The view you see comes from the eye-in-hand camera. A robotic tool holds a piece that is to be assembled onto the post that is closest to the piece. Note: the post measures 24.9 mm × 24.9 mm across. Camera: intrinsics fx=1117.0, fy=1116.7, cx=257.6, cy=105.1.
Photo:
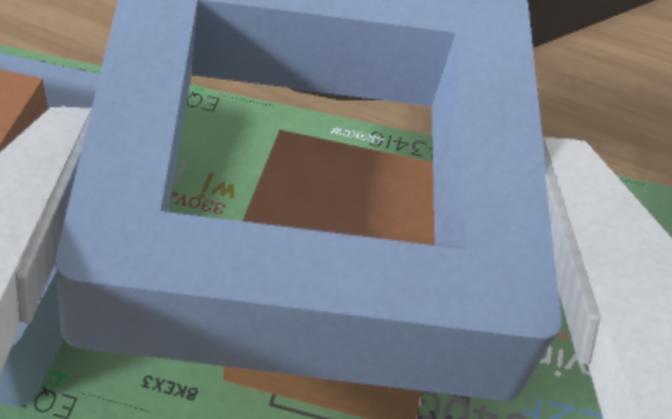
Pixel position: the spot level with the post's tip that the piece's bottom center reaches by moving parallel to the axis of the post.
(303, 225)
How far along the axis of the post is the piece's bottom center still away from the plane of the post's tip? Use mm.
6.8 mm
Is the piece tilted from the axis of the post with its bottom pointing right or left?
Left
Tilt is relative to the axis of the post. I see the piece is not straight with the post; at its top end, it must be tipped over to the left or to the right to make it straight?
It must be tipped to the left.
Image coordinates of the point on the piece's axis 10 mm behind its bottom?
(316, 133)
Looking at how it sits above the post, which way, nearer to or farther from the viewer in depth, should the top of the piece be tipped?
Away from the viewer
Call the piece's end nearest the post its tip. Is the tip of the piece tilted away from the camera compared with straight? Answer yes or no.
yes
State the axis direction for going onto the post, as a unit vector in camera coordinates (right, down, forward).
[0.00, 0.72, 0.70]
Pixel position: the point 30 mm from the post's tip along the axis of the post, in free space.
(367, 31)
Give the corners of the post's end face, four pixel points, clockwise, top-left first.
(279, 129), (469, 170), (433, 329), (219, 276)
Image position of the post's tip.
(350, 221)
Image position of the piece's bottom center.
(305, 187)
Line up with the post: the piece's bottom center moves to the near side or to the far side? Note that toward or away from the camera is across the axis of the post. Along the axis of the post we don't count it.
Far side
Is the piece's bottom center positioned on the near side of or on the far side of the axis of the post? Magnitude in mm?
Near side, 1.2 mm
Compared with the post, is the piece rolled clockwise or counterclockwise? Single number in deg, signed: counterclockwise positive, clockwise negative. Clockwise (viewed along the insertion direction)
12
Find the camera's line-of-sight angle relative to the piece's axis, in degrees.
37°
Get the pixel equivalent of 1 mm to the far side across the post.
6.4
